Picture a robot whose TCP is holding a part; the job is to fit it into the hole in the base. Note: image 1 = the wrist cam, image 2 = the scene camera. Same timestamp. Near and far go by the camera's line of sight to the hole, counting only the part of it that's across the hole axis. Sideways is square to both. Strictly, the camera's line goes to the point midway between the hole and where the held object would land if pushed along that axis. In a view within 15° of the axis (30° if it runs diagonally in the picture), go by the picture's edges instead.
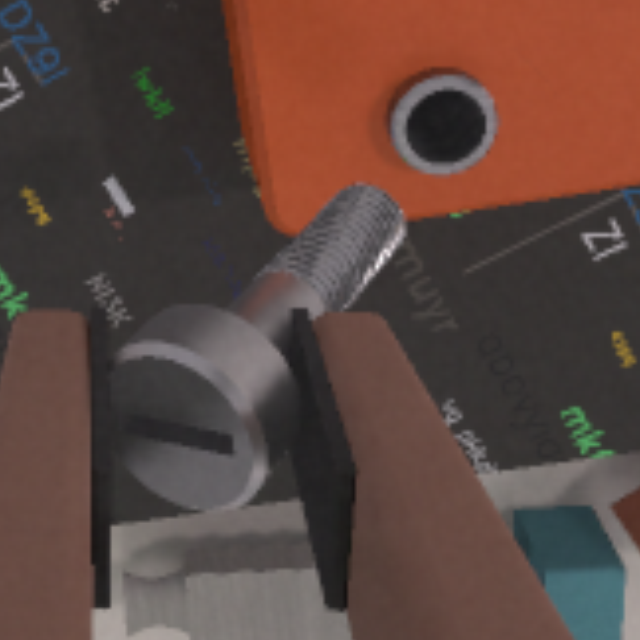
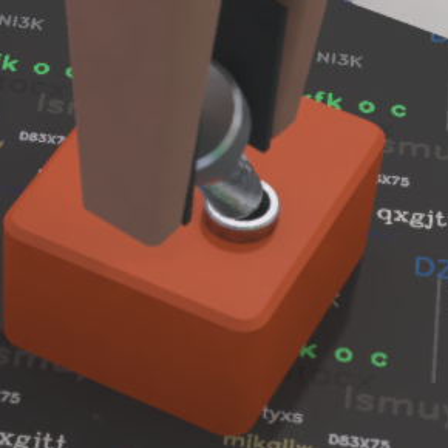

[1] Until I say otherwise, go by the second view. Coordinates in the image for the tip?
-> [235, 192]
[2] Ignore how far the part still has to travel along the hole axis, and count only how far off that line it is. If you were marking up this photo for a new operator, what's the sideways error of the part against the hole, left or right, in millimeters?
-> Left, 1.1 mm
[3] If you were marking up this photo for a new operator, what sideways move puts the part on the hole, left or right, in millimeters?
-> Right, 1.1 mm
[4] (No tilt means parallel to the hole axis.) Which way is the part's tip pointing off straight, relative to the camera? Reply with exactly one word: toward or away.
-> away
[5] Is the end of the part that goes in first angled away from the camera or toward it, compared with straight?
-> away
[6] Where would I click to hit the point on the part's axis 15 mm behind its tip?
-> [216, 164]
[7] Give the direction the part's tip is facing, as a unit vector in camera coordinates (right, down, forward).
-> [0.25, 0.13, 0.96]
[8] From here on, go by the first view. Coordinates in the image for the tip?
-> [369, 218]
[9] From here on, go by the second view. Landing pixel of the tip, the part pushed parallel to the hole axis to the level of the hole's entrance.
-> [228, 254]
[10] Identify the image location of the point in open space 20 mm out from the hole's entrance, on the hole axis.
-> [254, 100]
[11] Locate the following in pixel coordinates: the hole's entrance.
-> [242, 200]
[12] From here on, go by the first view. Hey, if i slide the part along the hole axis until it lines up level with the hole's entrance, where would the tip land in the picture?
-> [347, 168]
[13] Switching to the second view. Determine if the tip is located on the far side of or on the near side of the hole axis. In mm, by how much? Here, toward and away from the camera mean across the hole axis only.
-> 11.1 mm to the near side
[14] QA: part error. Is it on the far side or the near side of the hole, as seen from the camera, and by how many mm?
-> Near side, 11.1 mm
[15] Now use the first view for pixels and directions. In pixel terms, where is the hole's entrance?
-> [445, 127]
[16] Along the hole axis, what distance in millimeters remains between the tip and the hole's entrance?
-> 12.6 mm
